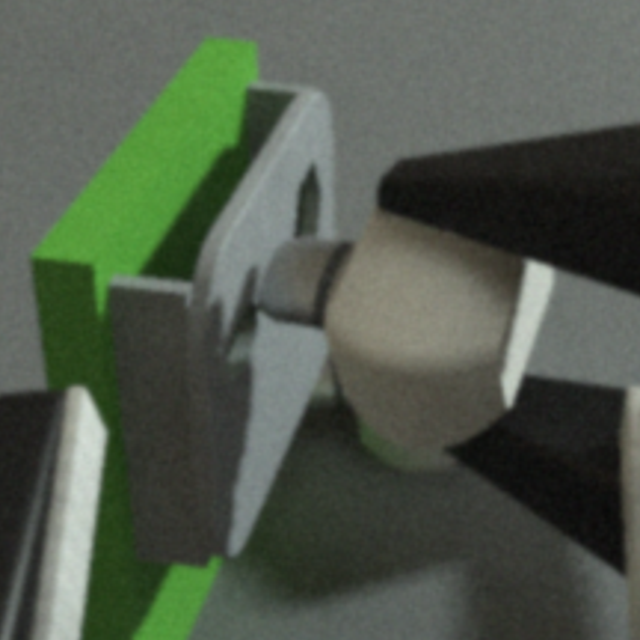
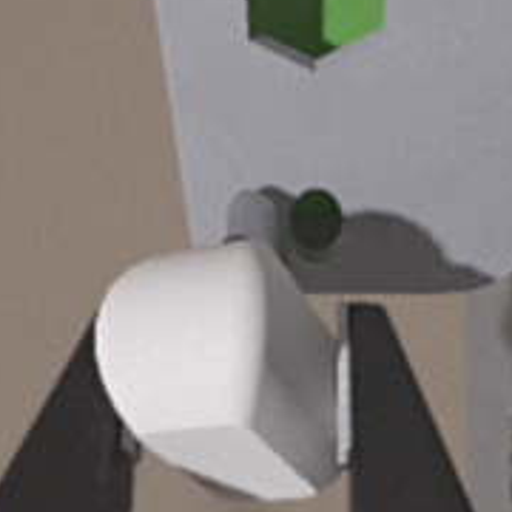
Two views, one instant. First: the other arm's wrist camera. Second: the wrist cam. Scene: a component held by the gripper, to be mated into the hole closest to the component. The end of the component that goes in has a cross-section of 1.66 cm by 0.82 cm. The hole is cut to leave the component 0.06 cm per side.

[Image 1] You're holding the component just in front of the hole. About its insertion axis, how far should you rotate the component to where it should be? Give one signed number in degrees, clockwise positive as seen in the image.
+19.9°

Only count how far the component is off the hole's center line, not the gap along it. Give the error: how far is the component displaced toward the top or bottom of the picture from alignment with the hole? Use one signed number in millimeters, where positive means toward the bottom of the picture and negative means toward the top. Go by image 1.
-10.7 mm

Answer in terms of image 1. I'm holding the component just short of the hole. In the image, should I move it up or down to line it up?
down

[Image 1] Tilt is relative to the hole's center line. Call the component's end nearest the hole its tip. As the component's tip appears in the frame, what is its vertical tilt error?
Tip tilted up

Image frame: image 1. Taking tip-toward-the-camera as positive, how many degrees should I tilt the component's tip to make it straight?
9.2 degrees

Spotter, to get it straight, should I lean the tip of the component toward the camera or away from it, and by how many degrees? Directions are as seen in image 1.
Toward the camera, 9.2°

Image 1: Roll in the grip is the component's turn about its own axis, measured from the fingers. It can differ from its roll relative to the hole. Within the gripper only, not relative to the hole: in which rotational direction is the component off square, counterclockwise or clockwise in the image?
Counterclockwise

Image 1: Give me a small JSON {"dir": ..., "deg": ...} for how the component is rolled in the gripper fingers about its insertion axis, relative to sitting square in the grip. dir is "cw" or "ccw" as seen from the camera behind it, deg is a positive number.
{"dir": "ccw", "deg": 20.2}

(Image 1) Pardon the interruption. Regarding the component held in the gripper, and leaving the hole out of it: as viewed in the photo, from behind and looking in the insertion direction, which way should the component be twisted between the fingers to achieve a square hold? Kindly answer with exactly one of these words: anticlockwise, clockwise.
clockwise
